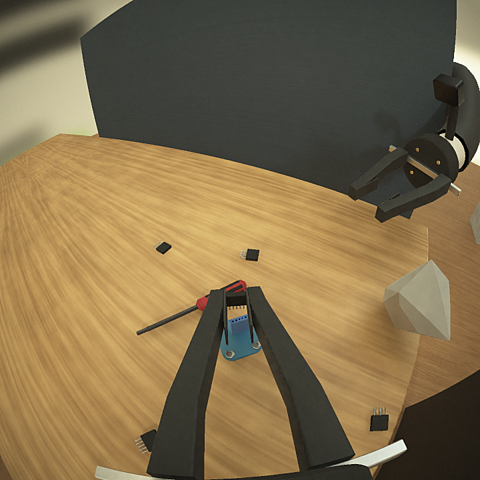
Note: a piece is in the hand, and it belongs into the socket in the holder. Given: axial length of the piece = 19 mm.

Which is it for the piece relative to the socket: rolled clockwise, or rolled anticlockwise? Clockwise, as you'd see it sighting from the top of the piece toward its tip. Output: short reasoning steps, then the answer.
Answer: Across its tip, its midline runs from (229, 309) to (244, 308)
Matched to the socket, that would run from (229, 311) to (244, 306)
So it's rolled about 16° clockwise
Final answer: clockwise
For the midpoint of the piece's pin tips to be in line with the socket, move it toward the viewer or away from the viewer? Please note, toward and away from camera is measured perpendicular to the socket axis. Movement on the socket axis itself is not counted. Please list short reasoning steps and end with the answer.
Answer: Tip at (236, 308), socket at (239, 319)
Gap along the axis ≈ 10.9 mm
Pushed straight in, it lands at (237, 316)
Its miss has a component of 3.1 px away from the viewer
Scale that way ≈ 1.13 px/mm
Offset = 3.1 / 1.13 = 2.7 mm
Final answer: toward
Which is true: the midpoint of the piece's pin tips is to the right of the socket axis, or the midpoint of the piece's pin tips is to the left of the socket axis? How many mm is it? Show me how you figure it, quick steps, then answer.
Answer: Tip at (236, 308), socket at (239, 319)
Gap along the axis ≈ 10.9 mm
Pushed straight in, it lands at (237, 316)
Its miss has a component of 1.7 px to the left
Scale that way ≈ 1.32 px/mm
Offset = 1.7 / 1.32 = 1.3 mm
Final answer: 1.3 mm left
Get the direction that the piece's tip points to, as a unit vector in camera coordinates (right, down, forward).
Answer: [0.02, 0.75, 0.66]
